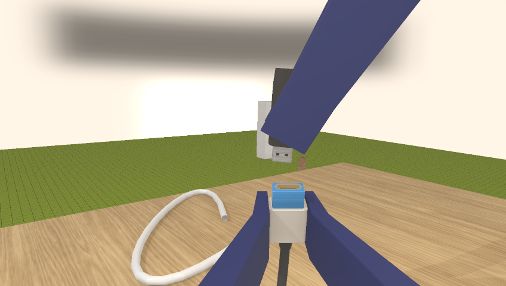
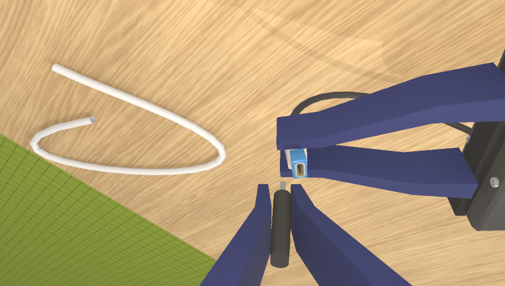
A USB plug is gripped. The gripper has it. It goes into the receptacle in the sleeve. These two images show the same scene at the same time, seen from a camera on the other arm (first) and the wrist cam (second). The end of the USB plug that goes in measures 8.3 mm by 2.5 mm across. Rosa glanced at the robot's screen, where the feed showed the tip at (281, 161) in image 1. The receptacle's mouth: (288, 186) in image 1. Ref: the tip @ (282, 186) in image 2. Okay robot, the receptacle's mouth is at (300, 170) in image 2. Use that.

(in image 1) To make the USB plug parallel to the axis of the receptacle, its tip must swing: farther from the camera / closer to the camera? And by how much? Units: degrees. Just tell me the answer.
farther, 10.4°
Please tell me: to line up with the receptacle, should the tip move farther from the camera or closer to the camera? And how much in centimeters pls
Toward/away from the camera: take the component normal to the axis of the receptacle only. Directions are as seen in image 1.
closer, 0.92 cm
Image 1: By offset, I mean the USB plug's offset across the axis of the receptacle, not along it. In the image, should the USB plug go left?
No
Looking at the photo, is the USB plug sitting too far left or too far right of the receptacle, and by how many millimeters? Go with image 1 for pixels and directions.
Too far left, 3.2 mm
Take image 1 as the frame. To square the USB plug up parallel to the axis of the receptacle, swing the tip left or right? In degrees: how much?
right, 2.8°
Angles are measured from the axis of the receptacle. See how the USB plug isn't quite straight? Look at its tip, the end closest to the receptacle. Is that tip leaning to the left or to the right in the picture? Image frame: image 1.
Left
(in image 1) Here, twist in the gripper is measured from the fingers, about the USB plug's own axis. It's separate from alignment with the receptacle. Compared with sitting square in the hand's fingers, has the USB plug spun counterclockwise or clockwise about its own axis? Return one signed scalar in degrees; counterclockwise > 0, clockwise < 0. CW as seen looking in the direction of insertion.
2.3
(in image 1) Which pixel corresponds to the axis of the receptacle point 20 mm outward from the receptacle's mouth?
(290, 140)
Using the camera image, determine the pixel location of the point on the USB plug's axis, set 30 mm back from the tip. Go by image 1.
(287, 89)
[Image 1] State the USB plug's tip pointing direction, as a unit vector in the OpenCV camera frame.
[-0.07, 0.97, 0.23]
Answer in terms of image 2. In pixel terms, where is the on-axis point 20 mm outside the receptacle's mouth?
(308, 204)
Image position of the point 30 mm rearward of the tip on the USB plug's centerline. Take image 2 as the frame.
(280, 242)
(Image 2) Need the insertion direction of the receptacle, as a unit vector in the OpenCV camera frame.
[-0.08, -0.68, 0.73]
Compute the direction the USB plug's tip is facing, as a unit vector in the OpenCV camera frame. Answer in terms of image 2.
[0.10, -0.65, 0.76]
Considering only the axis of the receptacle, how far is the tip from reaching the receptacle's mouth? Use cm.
0.64 cm
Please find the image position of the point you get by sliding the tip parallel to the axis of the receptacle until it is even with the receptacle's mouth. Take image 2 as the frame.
(280, 176)
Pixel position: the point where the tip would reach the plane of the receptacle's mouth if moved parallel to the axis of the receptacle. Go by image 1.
(280, 175)
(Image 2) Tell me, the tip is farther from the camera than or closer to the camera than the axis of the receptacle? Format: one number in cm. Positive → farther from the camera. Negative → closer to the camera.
0.14
